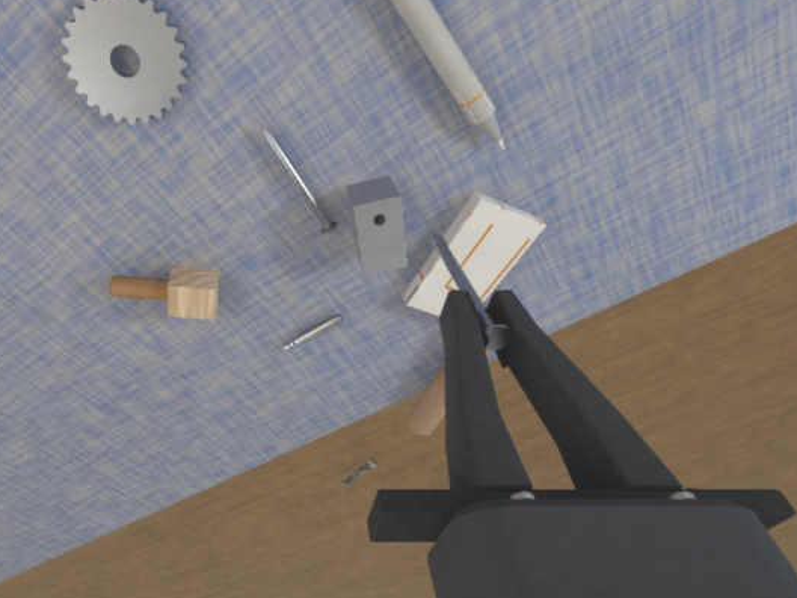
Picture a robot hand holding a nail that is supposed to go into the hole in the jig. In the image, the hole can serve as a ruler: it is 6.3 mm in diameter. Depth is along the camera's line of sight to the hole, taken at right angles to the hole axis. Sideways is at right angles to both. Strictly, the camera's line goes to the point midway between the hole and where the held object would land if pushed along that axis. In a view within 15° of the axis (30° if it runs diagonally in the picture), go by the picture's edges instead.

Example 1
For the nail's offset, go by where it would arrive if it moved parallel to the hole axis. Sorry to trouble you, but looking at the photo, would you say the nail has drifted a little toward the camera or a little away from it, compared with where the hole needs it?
toward
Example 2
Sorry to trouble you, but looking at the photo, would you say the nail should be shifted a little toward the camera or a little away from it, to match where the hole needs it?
away
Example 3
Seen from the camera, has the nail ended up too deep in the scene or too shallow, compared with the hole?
Too shallow
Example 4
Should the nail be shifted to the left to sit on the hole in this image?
Yes
